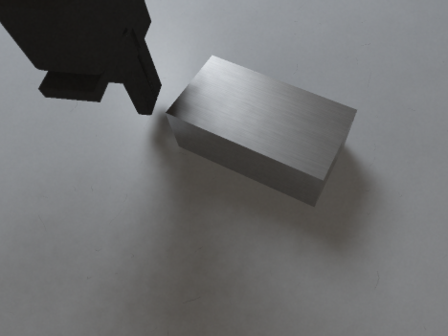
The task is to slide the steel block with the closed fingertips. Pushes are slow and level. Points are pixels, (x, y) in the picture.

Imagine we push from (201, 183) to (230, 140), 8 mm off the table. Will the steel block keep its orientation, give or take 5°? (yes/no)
no
